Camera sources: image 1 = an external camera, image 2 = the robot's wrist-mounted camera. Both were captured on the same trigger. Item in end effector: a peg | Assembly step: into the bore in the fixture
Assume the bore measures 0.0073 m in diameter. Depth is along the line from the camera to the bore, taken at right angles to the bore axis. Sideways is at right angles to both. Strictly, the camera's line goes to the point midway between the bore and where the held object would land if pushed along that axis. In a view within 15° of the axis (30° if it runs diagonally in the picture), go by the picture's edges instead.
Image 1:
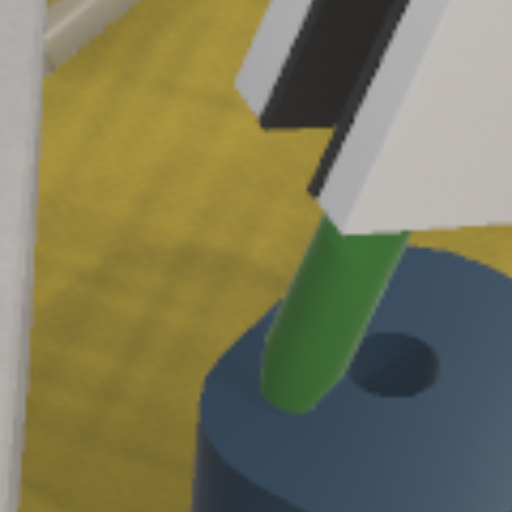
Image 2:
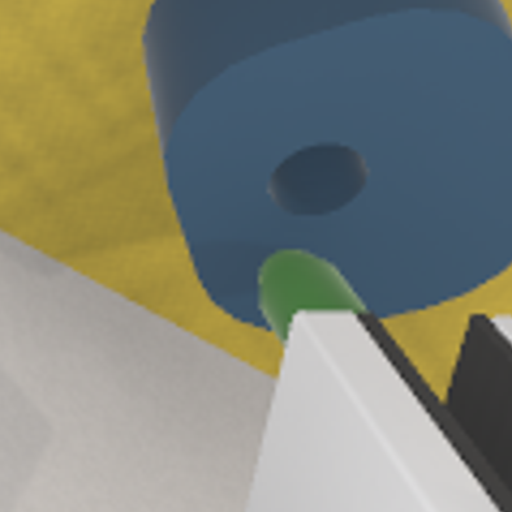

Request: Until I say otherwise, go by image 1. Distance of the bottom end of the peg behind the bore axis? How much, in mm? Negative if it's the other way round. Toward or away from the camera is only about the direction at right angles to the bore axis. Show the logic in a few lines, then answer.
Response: Image 1: tip at (287, 393), bore at (392, 364)
Image 2: tip at (286, 273), bore at (317, 180)
Let g be the gap along the axis, d the offset away from image 1's camera, and s the offset to the right in image 1
s ≈ -7.8 mm
In image 1 it looks -3.0 mm out along the axis: 0.73 g + 0.69 d + 0.01 s = -3.0
In image 2 it looks 6.7 mm out along the axis: 0.67 g - 0.65 d - 0.37 s = 6.7
Solving: g = 0.8 mm, d = -5.1 mm
Answer: -5.1
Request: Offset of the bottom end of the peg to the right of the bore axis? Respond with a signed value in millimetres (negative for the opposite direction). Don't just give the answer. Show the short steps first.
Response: Tip at (287, 393), bore at (392, 364)
Gap along the axis ≈ 0.8 mm
Pushed straight in, it lands at (286, 400)
Its miss has a component of 101.7 px to the left
Scale that way ≈ 13.08 px/mm
Offset = 101.7 / 13.08 = 7.8 mm
Answer: -7.8
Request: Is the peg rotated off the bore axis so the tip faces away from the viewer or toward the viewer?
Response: toward
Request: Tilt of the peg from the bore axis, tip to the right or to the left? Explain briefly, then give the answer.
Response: Tip at (287, 393)
10 mm back along its center line: (333, 295)
If it were straight, that would be at (296, 297)
The difference has a component of 36.9 px to the right
At about 13.31 px/mm, that's 36.9 / 13.31 = 2.8 mm
Its rear end leans asin(2.8 / 10) = 16° that way, so its tip points to the left
Answer: left
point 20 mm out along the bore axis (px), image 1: (412, 171)
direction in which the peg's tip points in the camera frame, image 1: [-0.30, 0.73, 0.61]
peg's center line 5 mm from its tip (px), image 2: (305, 300)
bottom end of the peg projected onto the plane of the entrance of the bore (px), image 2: (285, 267)
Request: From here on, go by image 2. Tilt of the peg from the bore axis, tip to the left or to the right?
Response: left
